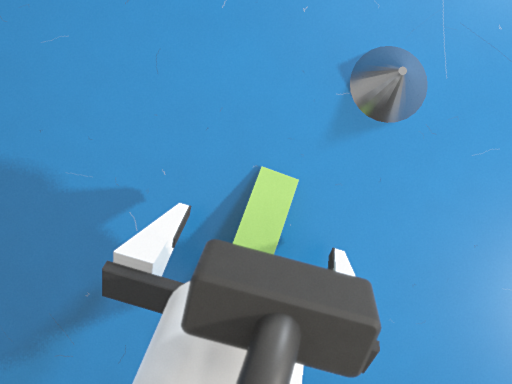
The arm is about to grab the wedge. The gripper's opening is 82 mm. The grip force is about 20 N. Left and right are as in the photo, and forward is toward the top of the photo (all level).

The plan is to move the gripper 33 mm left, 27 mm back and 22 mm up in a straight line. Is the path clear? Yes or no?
Yes
